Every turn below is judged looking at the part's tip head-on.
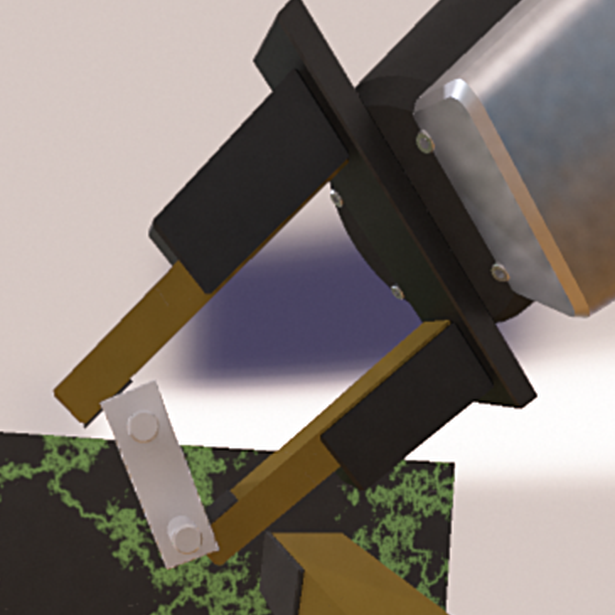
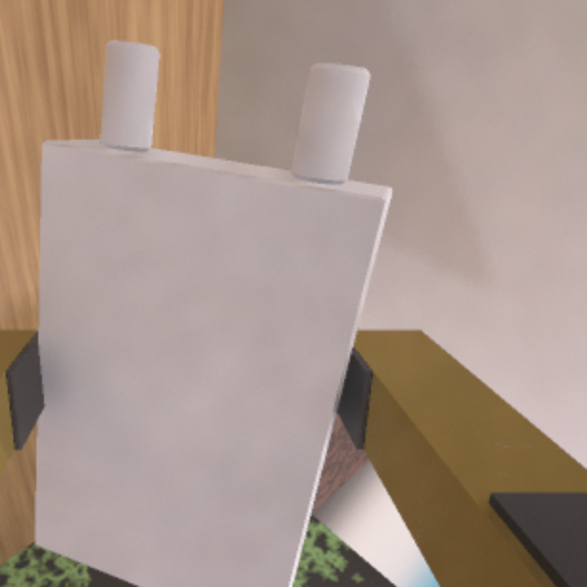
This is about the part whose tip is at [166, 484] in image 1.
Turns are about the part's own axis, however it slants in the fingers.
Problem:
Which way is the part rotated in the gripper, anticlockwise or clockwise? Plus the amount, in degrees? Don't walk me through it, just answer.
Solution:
Clockwise, 21°
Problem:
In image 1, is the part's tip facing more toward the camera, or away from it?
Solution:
Toward
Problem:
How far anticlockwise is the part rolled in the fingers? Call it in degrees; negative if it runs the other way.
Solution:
-21
